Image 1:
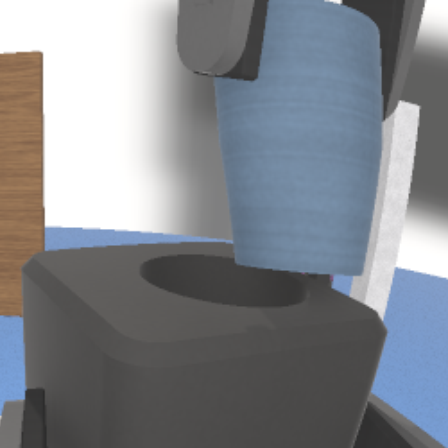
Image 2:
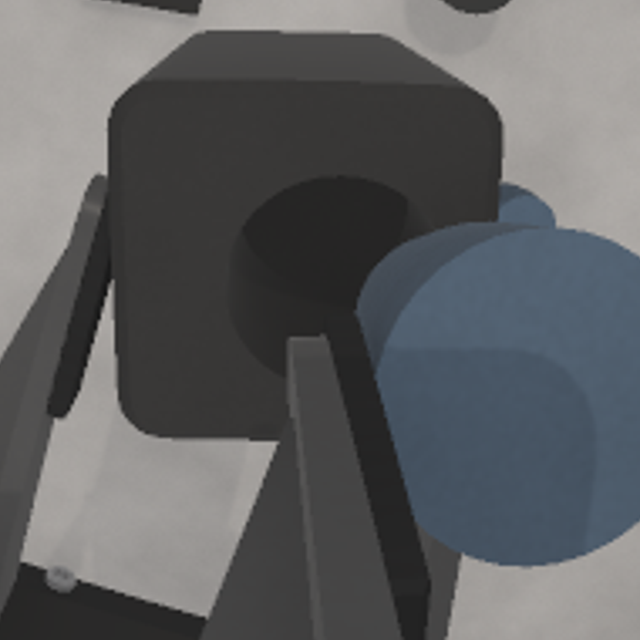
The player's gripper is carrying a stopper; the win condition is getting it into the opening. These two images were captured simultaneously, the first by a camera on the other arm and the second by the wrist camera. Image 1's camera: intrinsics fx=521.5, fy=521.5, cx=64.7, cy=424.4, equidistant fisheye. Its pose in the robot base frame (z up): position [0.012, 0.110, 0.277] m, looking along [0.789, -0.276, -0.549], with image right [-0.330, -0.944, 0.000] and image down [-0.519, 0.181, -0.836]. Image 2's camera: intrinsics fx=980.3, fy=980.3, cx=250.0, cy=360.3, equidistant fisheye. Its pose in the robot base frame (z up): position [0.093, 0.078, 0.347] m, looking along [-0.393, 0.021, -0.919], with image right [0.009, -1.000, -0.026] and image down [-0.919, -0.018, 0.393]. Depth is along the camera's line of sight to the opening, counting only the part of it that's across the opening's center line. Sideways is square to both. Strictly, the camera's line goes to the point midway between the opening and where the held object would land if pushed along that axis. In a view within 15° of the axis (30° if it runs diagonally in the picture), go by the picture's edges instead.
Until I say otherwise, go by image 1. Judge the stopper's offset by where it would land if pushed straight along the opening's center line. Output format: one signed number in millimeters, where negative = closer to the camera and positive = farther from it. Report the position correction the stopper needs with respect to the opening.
-4.6

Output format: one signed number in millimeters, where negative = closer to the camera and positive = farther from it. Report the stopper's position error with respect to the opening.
4.6

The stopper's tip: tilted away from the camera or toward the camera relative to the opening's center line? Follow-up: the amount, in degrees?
10.1 degrees toward
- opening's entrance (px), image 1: [224, 276]
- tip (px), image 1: [299, 267]
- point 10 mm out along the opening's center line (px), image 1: [232, 198]
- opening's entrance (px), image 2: [337, 286]
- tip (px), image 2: [442, 322]
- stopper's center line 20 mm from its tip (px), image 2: [497, 365]
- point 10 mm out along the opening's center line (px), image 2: [344, 324]
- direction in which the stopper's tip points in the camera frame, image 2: [-0.02, -0.20, 0.98]
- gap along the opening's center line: 0.18 cm
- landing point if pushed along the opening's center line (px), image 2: [439, 315]
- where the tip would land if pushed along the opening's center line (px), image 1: [296, 280]

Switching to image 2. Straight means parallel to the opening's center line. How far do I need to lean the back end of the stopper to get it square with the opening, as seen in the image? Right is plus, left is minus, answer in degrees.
-6.0°

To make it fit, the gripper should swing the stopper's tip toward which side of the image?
Right
